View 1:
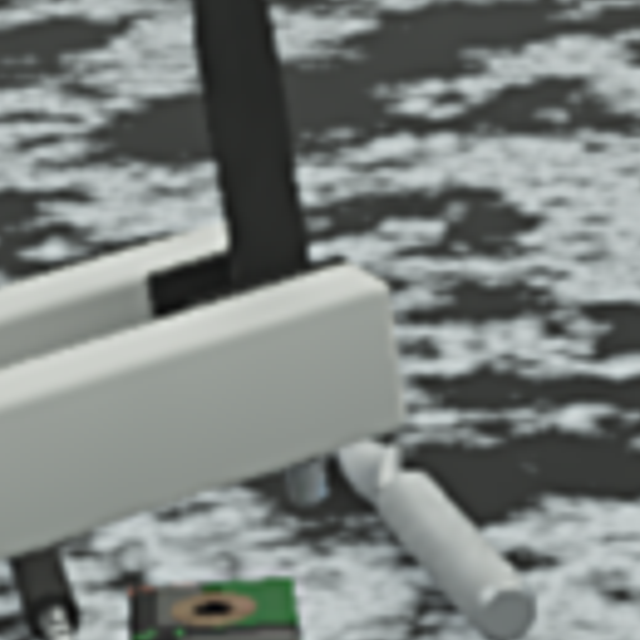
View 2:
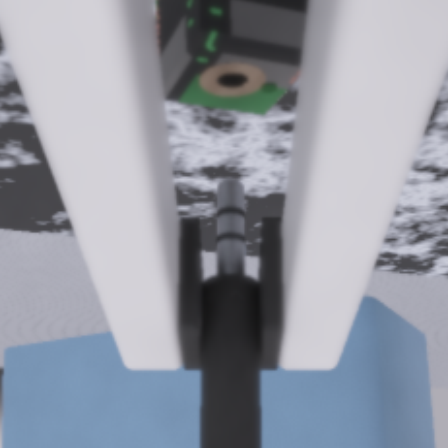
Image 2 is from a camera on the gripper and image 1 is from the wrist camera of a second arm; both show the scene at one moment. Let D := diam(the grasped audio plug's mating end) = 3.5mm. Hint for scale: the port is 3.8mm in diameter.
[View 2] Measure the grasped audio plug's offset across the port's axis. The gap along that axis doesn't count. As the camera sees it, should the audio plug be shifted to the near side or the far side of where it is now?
the near side

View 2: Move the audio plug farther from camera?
No

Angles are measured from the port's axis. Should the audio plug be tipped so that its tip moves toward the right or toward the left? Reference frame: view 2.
Its tip should move toward the left.

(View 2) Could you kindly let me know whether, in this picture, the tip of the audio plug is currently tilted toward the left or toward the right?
The tip is tilted toward the right.

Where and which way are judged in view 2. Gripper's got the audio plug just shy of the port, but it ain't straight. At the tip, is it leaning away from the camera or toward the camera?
Away

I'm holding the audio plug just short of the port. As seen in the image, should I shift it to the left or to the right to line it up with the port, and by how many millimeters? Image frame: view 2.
To the right, 0.7 mm

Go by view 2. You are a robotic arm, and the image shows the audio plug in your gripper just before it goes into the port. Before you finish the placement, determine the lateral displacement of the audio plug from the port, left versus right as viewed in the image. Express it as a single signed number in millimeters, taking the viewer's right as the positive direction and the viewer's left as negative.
-0.7 mm
